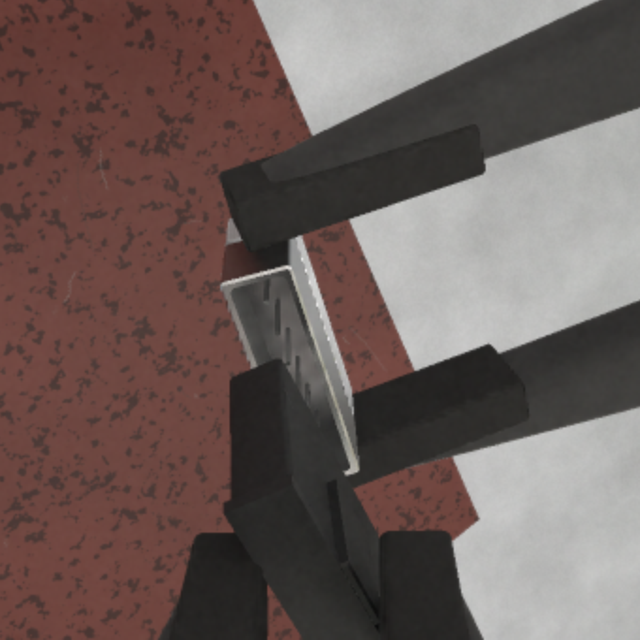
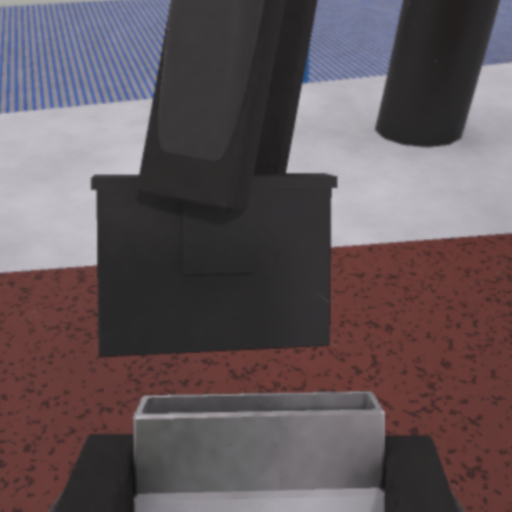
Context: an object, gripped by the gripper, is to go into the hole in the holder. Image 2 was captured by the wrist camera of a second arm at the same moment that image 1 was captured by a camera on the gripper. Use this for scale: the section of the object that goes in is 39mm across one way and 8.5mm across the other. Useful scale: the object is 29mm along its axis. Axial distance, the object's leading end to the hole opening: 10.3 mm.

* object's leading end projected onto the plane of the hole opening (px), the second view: (215, 404)
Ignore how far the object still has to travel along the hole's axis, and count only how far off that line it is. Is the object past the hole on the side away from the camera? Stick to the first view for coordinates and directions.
Yes
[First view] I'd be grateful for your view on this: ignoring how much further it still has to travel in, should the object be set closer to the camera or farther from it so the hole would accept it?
closer
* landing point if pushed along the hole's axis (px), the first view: (306, 419)
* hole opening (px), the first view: (293, 384)
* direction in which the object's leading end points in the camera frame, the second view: [-0.01, 1.00, 0.07]
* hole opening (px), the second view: (259, 403)
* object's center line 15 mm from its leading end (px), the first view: (316, 530)
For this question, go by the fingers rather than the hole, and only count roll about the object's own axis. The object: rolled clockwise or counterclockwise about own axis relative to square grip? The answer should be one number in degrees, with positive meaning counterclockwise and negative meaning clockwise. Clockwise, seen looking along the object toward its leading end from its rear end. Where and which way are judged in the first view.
22.8
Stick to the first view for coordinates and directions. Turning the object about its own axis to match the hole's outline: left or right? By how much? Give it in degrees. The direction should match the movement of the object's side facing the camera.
7.9° right
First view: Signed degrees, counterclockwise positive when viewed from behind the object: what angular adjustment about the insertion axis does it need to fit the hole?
-7.9
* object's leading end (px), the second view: (215, 344)
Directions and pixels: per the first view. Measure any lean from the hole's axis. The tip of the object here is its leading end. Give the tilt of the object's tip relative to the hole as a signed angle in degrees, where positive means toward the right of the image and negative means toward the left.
-3.4°
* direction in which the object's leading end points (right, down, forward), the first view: [-0.12, -0.39, 0.91]
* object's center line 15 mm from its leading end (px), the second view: (215, 258)
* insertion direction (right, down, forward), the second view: [0.01, 1.00, 0.01]
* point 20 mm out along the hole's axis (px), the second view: (258, 287)
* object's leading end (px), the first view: (307, 461)
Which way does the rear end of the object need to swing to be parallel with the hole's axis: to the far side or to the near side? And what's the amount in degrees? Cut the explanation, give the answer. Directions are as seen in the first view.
1.5° to the far side
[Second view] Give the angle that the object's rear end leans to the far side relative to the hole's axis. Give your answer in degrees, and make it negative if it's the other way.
-3.7
